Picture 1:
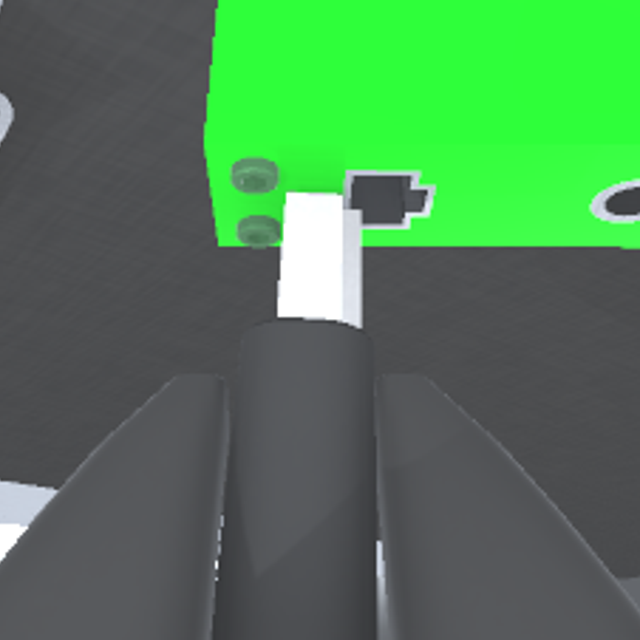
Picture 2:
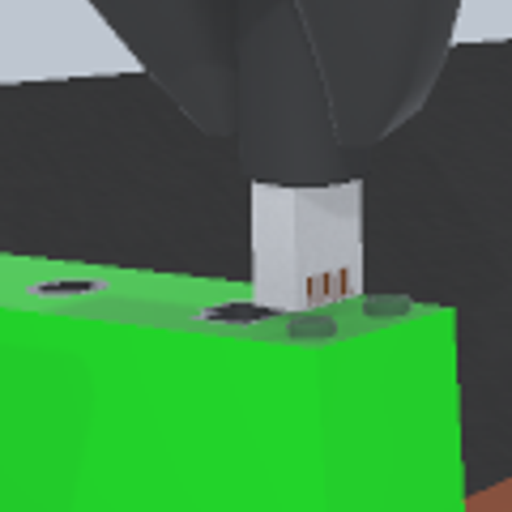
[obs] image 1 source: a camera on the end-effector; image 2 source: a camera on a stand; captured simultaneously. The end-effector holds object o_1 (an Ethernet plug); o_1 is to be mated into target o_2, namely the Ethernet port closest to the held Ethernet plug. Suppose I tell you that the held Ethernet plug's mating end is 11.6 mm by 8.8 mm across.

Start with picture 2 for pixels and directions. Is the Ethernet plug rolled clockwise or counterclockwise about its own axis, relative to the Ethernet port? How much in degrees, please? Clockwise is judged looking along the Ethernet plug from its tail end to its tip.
Counterclockwise, 0.2°
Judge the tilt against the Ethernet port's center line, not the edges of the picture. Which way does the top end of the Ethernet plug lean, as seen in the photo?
Right
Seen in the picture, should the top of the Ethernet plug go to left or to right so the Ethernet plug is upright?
left
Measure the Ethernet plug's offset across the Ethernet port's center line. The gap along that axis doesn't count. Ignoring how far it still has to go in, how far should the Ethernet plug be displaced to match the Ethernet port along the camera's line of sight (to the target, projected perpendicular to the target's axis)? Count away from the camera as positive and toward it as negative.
+5.1 mm
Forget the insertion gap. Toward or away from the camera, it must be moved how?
Away from the camera
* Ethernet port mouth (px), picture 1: [378, 201]
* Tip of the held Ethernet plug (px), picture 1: [314, 216]
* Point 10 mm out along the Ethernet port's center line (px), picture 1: [384, 279]
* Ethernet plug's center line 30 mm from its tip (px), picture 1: [300, 503]
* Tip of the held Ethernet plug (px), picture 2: [308, 300]
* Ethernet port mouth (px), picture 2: [256, 311]
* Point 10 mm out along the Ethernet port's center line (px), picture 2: [251, 227]
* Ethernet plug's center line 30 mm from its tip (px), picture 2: [304, 47]
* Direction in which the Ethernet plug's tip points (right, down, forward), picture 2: [0.00, 0.97, 0.23]
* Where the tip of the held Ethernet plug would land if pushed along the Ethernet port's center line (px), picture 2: [309, 316]
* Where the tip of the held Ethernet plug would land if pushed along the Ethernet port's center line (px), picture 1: [314, 202]
